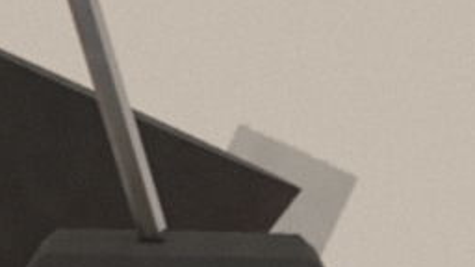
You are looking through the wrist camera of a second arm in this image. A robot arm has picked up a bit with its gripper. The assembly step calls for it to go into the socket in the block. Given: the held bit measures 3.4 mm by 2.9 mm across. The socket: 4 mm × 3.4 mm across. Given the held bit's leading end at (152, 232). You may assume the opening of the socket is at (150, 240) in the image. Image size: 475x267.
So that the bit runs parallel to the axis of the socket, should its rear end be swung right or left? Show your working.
Tip at (152, 232)
20 mm back along its center line: (102, 63)
If it were straight, that would be at (155, 56)
The difference has a component of 53.2 px left
At about 9.03 px/mm, that's 53.2 / 9.03 = 5.9 mm
Its rear end leans asin(5.9 / 20) = 17° that way, so its tip points right
Final answer: right

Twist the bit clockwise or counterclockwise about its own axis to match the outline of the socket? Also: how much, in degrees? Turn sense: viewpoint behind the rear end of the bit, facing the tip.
Unclear from this view: probably between 22 degrees clockwise and 8 degrees counterclockwise. I'd look again from closer, or from another side.

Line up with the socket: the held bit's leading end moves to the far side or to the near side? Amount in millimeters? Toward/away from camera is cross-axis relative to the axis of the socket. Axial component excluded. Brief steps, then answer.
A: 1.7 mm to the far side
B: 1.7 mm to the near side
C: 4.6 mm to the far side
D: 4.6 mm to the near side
Tip at (152, 232), socket at (150, 240)
Gap along the axis ≈ 0.6 mm
Pushed straight in, it lands at (152, 237)
Its miss has a component of 3.1 px to the far side
Scale that way ≈ 1.82 px/mm
Offset = 3.1 / 1.82 = 1.7 mm
Final answer: B
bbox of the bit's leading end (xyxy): [139, 228, 165, 237]
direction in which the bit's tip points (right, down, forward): [0.28, 0.92, 0.28]
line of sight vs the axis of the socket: 78 degrees
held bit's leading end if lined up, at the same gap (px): (150, 235)
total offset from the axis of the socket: 1.7 mm
